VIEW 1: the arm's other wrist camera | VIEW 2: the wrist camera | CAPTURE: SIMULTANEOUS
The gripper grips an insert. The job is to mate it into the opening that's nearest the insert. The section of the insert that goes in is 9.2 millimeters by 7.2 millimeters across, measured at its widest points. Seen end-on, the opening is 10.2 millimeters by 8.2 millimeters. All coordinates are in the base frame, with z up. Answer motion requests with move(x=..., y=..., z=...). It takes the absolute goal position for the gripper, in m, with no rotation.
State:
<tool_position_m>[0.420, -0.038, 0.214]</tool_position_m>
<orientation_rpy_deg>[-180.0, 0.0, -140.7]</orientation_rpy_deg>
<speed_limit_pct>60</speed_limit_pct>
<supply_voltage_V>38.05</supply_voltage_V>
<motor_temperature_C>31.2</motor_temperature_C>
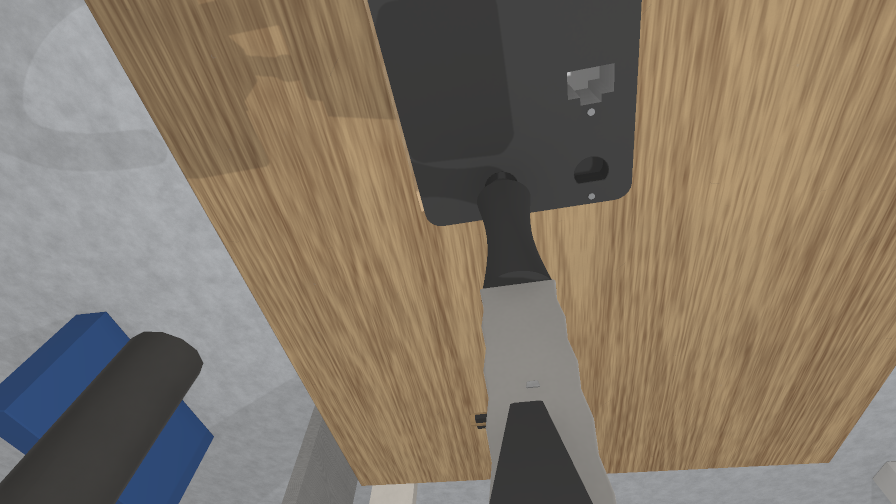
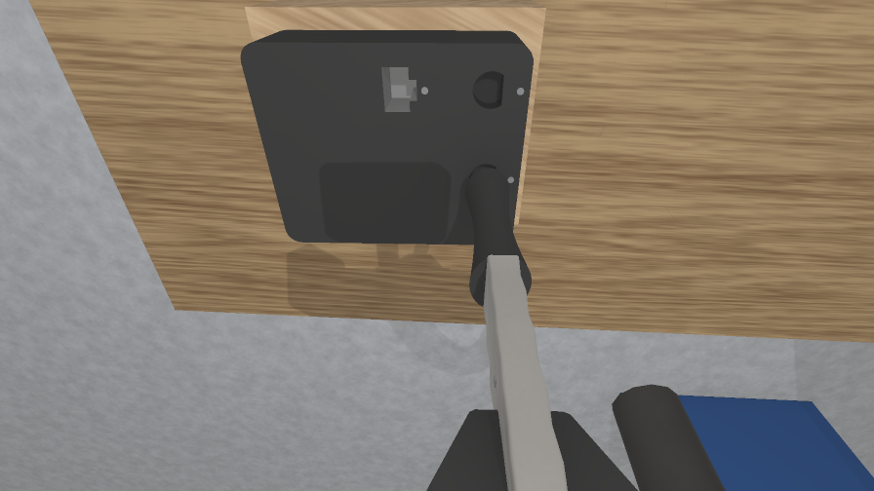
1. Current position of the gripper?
[0.420, -0.038, 0.214]

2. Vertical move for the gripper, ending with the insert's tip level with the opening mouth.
move(x=0.420, y=-0.038, z=0.211)
